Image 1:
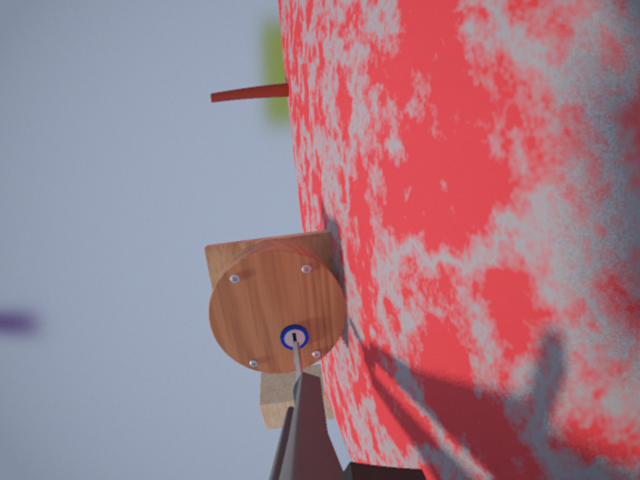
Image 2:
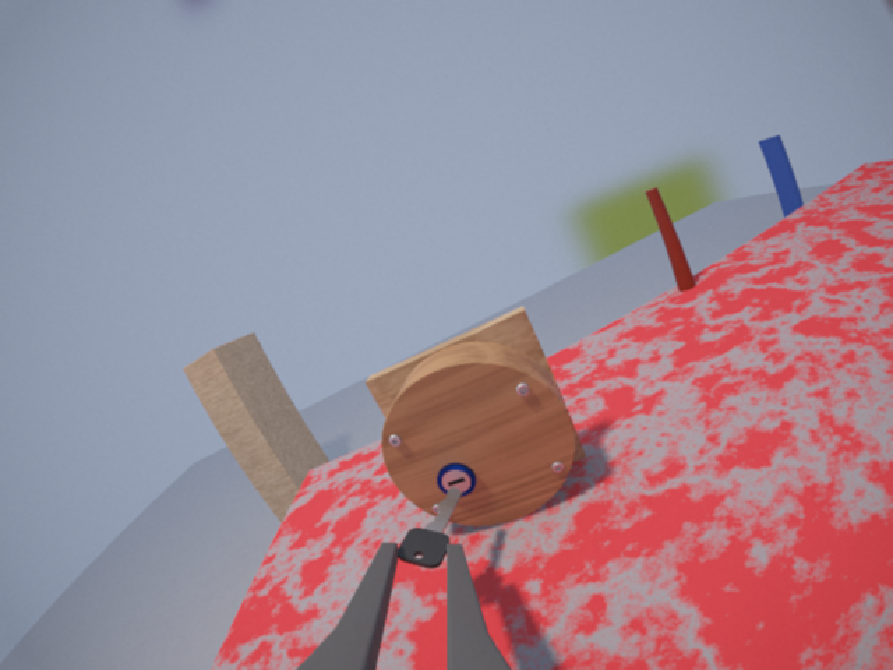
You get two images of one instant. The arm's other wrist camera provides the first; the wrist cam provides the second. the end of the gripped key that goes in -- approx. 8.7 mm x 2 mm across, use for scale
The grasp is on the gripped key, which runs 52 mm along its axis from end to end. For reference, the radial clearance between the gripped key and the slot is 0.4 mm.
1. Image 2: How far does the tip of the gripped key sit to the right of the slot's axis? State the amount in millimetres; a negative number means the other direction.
-0.2
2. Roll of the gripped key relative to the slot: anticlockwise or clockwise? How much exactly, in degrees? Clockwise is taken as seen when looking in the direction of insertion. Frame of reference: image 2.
26° clockwise
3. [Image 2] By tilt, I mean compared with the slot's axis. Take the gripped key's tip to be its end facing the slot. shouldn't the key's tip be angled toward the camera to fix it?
no
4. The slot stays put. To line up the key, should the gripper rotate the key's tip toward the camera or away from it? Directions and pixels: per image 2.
Rotate the tip 4° away from the camera.
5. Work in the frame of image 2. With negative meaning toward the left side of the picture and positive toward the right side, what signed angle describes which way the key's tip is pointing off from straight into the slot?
+12°
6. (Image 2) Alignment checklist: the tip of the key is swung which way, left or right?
right
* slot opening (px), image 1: (294, 338)
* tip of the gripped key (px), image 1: (295, 343)
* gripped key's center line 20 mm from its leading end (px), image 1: (298, 364)
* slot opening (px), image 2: (456, 481)
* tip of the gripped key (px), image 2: (454, 488)
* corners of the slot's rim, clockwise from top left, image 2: (446, 482), (463, 477), (465, 481), (449, 486)
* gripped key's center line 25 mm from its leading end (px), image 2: (438, 521)
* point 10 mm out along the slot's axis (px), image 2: (454, 493)
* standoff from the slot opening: 6.4 mm
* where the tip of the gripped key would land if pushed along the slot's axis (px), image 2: (456, 481)
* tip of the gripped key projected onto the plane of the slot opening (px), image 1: (294, 338)
